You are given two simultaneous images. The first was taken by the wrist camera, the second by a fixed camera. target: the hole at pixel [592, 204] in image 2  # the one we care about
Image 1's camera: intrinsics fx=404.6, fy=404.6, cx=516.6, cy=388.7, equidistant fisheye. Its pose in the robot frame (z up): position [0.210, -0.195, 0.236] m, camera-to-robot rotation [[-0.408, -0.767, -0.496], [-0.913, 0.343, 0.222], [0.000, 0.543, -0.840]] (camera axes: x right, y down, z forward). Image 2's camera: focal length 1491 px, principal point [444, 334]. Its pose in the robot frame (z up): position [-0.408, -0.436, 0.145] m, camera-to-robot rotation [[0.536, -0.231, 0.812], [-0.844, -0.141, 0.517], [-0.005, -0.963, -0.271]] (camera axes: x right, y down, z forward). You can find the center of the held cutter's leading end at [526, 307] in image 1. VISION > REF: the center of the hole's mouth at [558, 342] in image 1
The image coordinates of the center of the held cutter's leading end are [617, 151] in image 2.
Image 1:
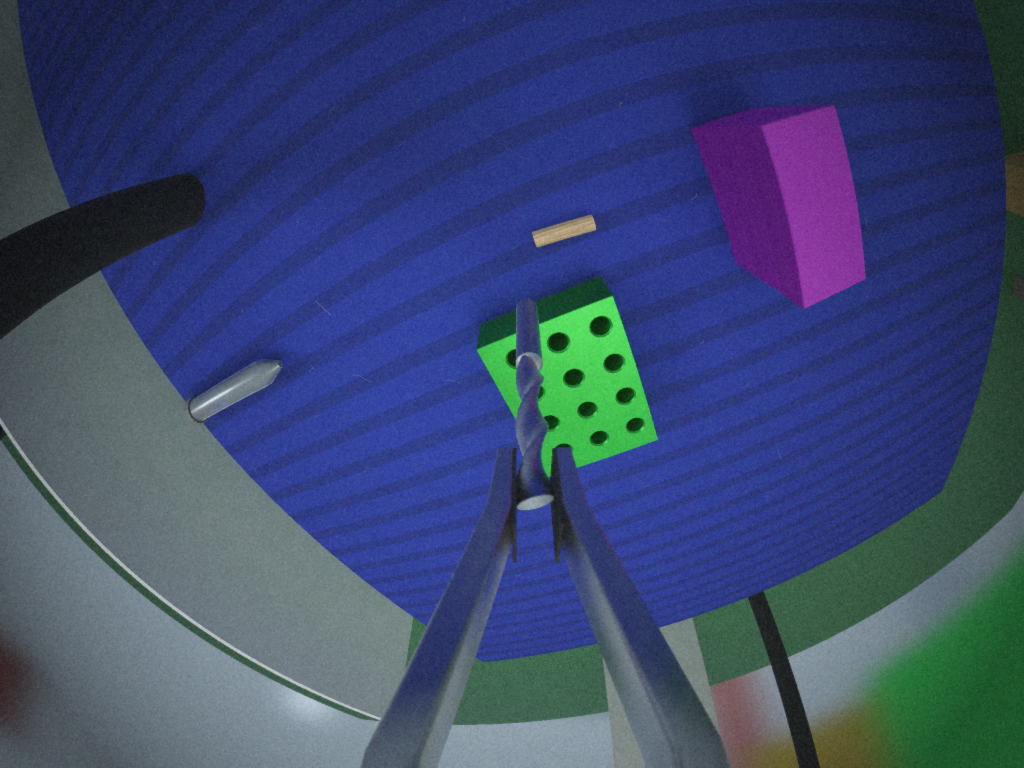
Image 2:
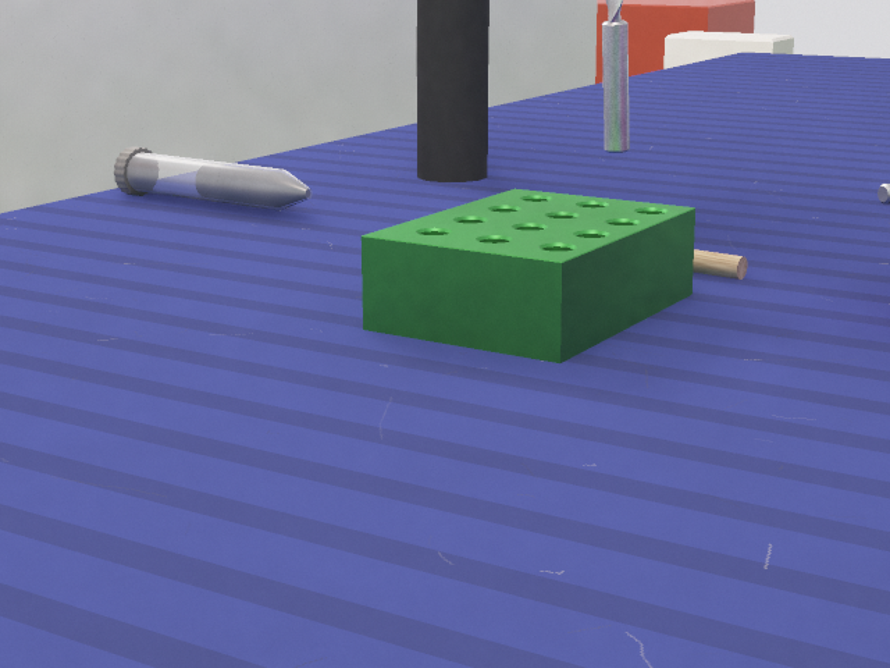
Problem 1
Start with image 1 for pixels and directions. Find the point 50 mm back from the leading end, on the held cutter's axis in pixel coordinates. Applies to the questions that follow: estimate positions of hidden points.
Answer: [529, 362]
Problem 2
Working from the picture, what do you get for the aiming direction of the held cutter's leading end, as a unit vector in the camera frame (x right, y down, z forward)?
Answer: [0.00, -0.59, 0.81]
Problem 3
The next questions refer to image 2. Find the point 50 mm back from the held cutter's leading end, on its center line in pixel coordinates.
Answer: [614, 27]
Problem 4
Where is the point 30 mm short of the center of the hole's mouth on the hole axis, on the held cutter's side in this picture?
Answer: [594, 127]
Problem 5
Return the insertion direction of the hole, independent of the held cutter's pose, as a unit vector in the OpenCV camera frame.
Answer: [0.01, 0.96, 0.27]
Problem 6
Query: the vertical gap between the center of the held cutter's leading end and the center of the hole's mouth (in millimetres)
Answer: 16.2 mm
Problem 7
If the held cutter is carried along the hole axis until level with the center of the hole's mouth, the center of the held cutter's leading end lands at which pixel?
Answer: [616, 190]
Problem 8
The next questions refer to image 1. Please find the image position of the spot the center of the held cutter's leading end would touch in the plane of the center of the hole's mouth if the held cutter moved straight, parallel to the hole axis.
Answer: [526, 296]
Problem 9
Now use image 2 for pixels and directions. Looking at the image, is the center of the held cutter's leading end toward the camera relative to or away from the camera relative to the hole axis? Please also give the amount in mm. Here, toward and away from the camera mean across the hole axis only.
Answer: away, 31.6 mm
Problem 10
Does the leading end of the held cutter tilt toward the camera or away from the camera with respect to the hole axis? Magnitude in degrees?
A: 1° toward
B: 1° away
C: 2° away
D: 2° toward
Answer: C
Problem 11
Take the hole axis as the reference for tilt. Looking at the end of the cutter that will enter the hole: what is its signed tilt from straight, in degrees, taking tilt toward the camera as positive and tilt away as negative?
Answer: -2°
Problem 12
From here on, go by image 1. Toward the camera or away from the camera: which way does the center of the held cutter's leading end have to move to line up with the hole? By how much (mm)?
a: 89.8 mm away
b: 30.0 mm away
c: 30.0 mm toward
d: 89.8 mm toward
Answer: b
